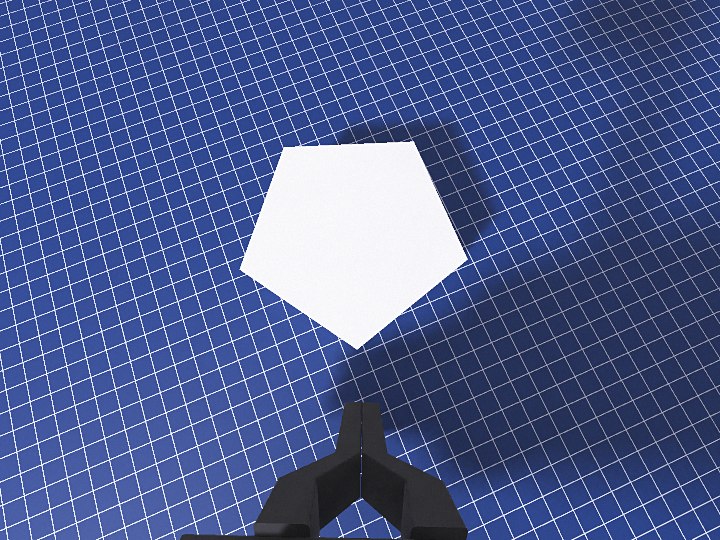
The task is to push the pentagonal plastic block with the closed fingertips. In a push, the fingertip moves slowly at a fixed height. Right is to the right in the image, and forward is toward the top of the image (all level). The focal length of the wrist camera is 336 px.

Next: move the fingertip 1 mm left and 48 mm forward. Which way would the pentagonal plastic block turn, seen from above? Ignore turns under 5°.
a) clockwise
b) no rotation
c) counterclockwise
b

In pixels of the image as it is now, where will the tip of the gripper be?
(359, 301)
